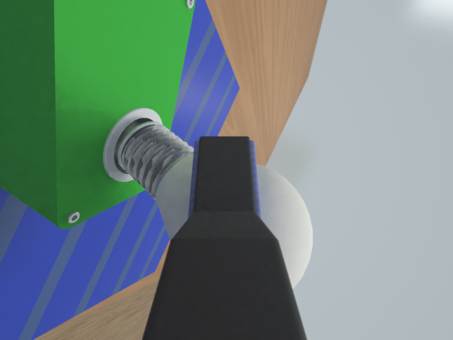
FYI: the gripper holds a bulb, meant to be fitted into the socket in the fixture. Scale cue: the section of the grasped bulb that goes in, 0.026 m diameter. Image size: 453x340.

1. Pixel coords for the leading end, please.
(143, 145)

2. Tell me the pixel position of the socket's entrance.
(138, 146)

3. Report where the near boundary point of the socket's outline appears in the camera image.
(119, 137)

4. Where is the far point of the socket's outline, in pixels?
(153, 153)

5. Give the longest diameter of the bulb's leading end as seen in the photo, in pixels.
55

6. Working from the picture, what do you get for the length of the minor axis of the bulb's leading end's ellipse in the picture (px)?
36

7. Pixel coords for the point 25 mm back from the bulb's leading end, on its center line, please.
(181, 179)

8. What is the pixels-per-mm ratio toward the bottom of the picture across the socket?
2.2

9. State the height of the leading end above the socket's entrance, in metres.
0.004

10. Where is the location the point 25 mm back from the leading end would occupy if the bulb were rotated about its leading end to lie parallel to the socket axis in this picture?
(190, 168)

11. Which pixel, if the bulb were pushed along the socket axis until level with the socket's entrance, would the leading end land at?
(136, 142)

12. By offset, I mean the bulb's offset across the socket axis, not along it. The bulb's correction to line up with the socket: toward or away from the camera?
Away

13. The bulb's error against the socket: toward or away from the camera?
Toward

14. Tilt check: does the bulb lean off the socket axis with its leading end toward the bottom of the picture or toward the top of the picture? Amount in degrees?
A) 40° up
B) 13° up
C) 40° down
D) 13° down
B

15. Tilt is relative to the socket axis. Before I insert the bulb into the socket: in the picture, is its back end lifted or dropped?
Dropped

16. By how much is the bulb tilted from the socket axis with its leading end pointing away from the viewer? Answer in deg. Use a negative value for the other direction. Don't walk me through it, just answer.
5

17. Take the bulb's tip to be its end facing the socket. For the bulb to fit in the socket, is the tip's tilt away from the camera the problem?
Yes
